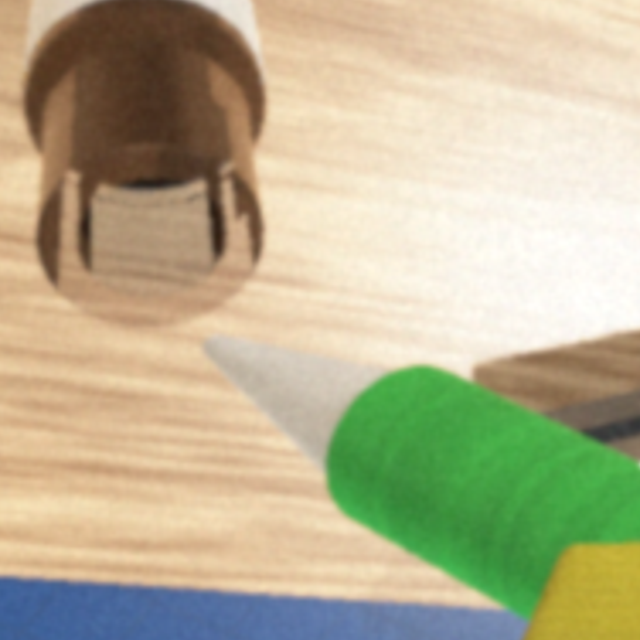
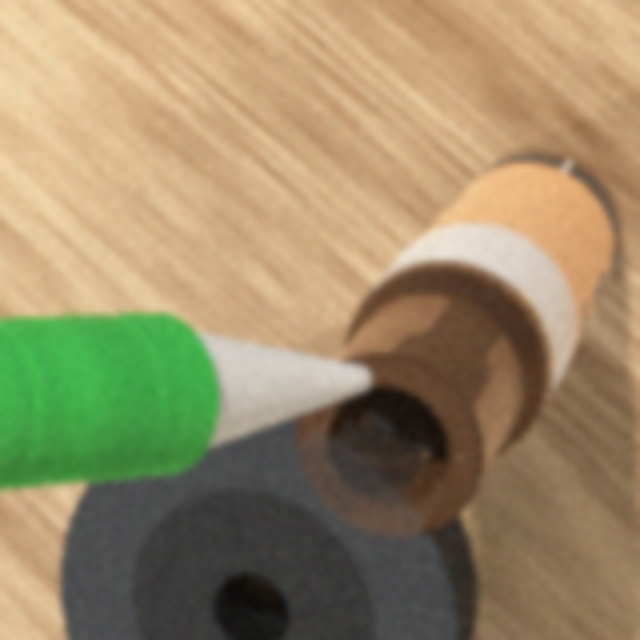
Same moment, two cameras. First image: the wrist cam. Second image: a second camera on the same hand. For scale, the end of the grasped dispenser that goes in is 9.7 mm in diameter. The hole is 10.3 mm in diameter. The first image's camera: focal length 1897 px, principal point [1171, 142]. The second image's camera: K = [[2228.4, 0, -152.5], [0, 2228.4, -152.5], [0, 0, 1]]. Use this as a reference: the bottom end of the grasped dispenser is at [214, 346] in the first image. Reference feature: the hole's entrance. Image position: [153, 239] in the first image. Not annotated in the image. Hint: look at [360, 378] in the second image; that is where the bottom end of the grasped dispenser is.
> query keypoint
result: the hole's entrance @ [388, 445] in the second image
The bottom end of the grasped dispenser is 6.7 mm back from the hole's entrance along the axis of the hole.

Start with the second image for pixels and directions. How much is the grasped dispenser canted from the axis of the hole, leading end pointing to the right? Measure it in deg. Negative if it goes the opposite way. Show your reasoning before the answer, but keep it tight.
Leading end at [360, 378]
30 mm back along its center line: [99, 396]
If it were straight, that would be at [274, 483]
The difference has a component of 190.7 px to the left
At about 13.68 px/mm, that's 190.7 / 13.68 = 13.9 mm
Its back end leans asin(13.9 / 30) = 28° that way, so its leading end points to the right
Answer: 28
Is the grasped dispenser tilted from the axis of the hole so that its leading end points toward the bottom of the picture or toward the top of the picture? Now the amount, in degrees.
down, 7 degrees
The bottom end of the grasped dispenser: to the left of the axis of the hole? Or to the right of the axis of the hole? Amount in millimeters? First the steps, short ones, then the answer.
Leading end at [360, 378], hole at [388, 445]
Gap along the axis ≈ 6.7 mm
Pushed straight in, it lands at [376, 359]
Its miss has a component of 11.9 px to the left
Scale that way ≈ 12.01 px/mm
Offset = 11.9 / 12.01 = 1.0 mm
Answer: left, 1.0 mm
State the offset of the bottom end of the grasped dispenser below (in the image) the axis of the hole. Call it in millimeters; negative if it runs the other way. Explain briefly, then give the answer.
Leading end at [360, 378], hole at [388, 445]
Gap along the axis ≈ 6.7 mm
Pushed straight in, it lands at [376, 359]
Its miss has a component of 85.4 px toward the top of the picture
Scale that way ≈ 11.72 px/mm
Offset = 85.4 / 11.72 = 7.3 mm
Answer: -7.3
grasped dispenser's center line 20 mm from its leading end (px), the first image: [372, 429]
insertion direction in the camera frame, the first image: [-0.45, -0.38, 0.81]
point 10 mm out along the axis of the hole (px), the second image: [364, 479]
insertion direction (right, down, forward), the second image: [0.41, -0.03, 0.91]
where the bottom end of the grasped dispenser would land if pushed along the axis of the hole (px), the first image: [211, 307]
